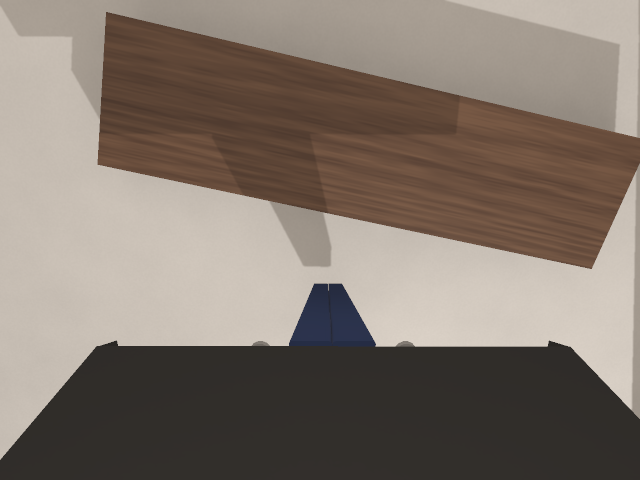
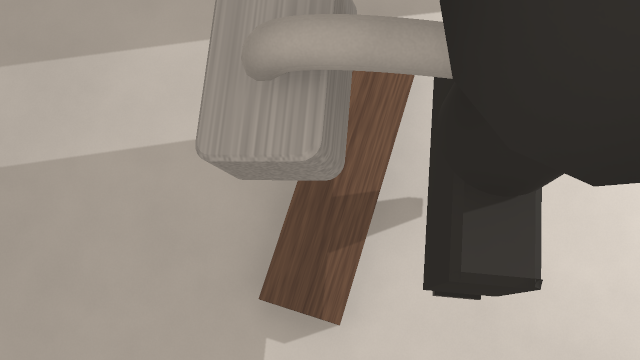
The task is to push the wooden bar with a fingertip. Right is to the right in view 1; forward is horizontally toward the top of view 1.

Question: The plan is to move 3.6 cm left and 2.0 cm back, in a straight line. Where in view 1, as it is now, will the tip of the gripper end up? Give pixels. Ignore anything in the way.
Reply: (232, 339)

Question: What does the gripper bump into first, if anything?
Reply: Nothing
